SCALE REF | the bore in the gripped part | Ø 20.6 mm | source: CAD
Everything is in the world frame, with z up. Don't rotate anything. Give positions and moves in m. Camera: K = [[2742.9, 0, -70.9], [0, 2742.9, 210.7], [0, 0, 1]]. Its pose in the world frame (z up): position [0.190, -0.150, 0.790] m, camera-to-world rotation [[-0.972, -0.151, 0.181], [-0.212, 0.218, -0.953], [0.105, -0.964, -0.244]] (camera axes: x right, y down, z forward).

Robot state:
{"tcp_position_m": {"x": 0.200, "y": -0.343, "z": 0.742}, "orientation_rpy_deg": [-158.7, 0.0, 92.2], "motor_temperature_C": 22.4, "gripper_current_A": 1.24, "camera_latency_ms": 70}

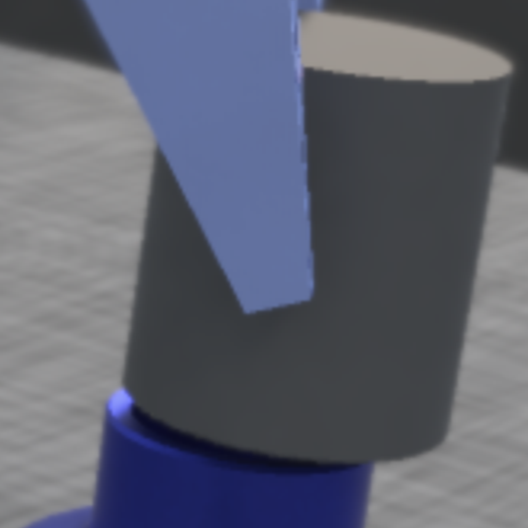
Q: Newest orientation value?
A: [-158.7, 0.0, 92.2]

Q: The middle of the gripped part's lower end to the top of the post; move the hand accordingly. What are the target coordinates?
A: {"x": 0.203, "y": -0.343, "z": 0.740}
